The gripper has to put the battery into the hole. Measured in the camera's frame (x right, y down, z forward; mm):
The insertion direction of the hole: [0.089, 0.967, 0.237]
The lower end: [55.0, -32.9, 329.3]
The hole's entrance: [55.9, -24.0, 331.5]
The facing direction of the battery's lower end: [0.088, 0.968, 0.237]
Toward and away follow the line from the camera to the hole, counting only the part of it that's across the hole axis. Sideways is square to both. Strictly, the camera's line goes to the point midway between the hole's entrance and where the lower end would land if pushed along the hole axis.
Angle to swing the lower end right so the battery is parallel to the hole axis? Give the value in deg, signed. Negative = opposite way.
0.1
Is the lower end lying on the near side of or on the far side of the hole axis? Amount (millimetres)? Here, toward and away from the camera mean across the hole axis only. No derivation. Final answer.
0.0 mm
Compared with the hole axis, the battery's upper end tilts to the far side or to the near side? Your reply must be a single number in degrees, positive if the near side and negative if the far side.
0.0
